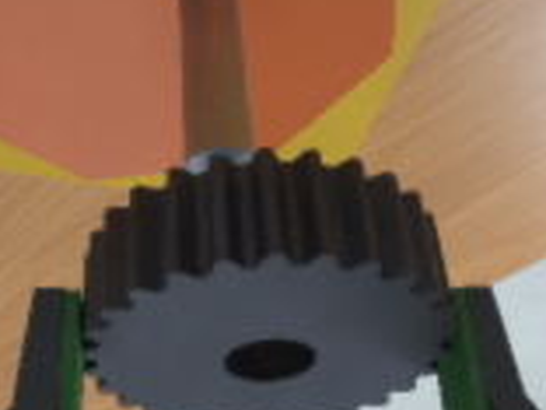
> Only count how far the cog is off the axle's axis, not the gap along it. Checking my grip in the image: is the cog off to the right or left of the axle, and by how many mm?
Right, 5.9 mm

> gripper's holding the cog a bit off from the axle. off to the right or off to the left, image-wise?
to the right

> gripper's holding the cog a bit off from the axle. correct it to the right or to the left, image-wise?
to the left
